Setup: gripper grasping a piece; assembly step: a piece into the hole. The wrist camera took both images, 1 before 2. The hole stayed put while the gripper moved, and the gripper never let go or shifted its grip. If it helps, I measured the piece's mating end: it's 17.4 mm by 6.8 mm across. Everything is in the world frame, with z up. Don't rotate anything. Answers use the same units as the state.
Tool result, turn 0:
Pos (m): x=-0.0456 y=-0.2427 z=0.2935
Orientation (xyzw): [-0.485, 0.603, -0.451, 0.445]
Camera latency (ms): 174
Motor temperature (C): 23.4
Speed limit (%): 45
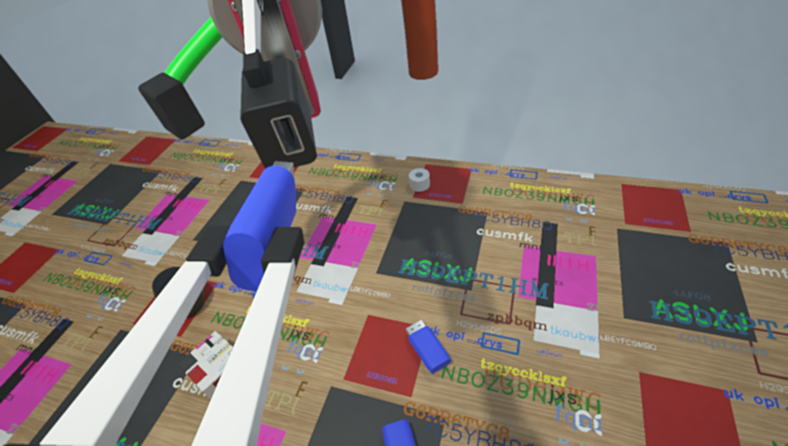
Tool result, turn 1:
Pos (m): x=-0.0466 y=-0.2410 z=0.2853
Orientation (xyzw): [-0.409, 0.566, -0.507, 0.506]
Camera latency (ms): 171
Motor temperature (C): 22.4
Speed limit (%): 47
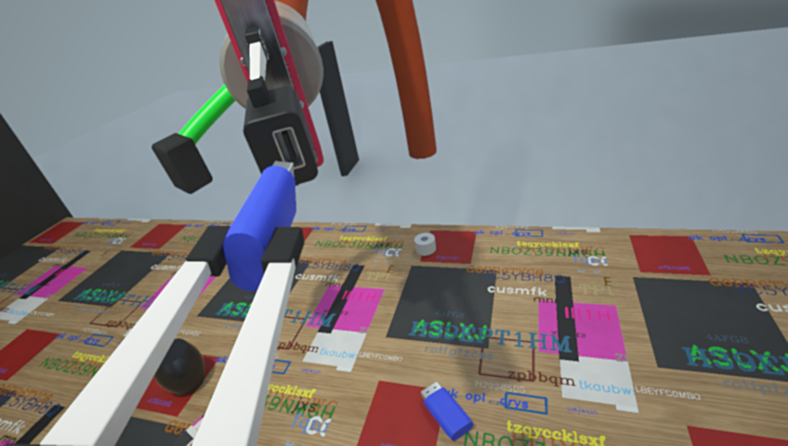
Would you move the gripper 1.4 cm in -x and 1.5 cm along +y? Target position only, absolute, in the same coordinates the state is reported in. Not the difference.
x=-0.0606 y=-0.2260 z=0.2853
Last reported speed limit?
47%
